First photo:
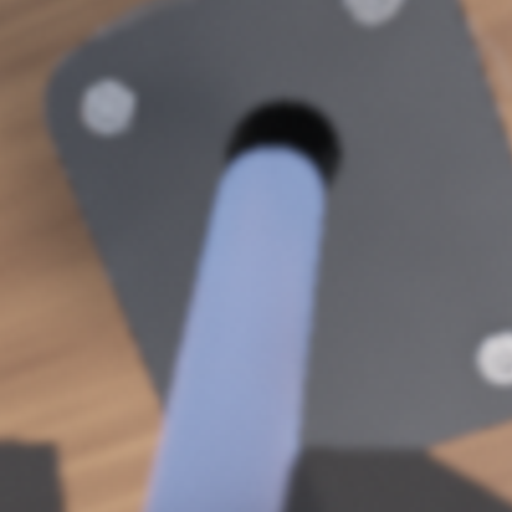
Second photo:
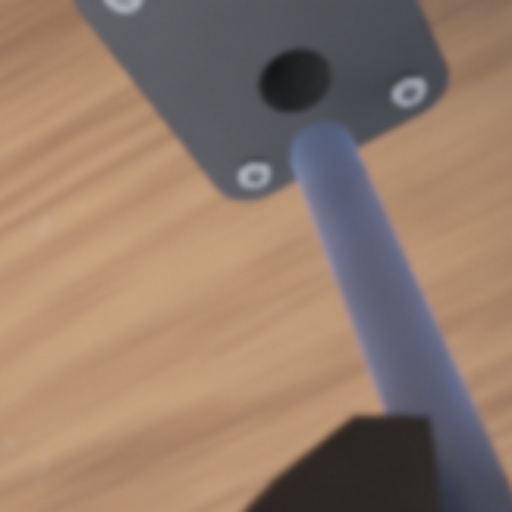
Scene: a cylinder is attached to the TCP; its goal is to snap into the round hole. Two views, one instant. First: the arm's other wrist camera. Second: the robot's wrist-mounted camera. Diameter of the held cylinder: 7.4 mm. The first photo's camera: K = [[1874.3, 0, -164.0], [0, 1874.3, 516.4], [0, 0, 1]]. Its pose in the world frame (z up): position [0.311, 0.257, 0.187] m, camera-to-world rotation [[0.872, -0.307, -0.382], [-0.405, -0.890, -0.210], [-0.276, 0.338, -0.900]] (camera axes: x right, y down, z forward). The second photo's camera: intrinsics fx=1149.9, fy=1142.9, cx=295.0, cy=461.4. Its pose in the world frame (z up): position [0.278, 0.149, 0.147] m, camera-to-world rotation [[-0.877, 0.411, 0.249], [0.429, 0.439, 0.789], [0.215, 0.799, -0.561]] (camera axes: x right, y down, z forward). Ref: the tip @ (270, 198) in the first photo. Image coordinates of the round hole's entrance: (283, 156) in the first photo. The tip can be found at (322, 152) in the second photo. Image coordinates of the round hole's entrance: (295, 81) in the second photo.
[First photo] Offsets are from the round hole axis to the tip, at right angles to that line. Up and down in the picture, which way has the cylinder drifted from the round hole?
Down

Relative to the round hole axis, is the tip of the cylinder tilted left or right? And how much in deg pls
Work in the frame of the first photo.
left, 1°

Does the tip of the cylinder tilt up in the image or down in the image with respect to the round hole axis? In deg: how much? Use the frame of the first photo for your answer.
up, 10°

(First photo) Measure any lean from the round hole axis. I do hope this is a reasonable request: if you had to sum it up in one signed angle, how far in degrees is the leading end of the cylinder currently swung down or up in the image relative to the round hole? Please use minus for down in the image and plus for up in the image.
+10°
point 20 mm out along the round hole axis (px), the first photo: (265, 203)
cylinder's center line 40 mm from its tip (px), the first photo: (225, 459)
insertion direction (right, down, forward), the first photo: [0.28, -0.34, 0.90]
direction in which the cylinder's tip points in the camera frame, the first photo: [0.25, -0.50, 0.83]
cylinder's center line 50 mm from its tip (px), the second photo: (449, 458)
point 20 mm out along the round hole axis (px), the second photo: (334, 193)
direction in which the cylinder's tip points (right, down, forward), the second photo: [-0.19, -0.69, 0.70]
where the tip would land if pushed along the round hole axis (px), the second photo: (295, 76)
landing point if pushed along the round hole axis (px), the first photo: (282, 166)

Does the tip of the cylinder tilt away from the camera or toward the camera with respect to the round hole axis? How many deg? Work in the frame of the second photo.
away, 10°

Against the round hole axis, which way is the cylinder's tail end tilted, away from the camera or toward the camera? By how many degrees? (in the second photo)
toward, 10°
